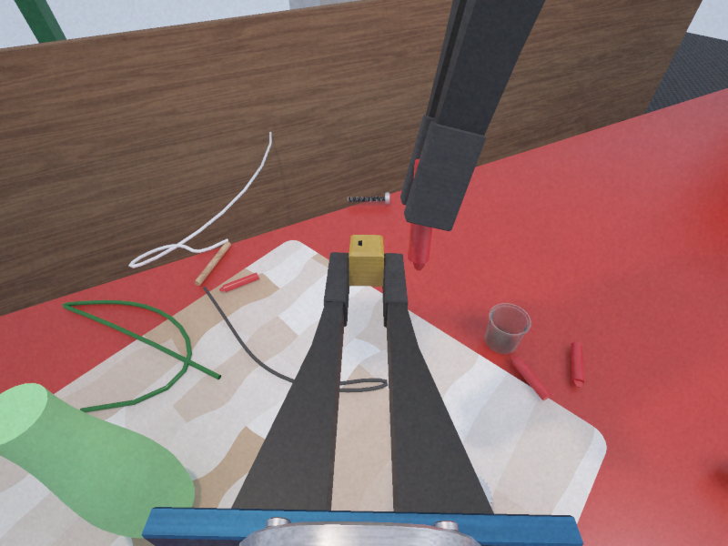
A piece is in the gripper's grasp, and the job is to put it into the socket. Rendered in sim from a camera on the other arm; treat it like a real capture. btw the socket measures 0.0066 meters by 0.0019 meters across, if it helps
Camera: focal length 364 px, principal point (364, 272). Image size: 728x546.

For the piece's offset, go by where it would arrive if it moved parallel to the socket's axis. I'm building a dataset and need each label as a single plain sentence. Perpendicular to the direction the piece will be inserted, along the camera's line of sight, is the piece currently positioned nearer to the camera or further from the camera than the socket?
It is positioned nearer to the camera.
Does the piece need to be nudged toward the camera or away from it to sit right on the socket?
Away from it
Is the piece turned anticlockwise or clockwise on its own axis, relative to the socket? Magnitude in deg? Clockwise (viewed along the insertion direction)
Unclear from this view: somewhere between 16 degrees anticlockwise and 46 degrees anticlockwise. I'd look again from closer, or from another side.
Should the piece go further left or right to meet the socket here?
left
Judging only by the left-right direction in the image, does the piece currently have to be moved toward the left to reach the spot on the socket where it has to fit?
Yes
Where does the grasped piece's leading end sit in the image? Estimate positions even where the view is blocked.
(417, 269)
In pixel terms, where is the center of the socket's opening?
(360, 243)
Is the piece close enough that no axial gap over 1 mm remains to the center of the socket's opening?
Yes
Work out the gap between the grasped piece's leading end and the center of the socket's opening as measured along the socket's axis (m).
0.0001
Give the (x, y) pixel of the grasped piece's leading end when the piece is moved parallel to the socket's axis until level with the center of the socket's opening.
(417, 269)
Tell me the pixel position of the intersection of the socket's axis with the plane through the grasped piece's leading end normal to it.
(360, 242)
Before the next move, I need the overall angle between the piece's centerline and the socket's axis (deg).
0
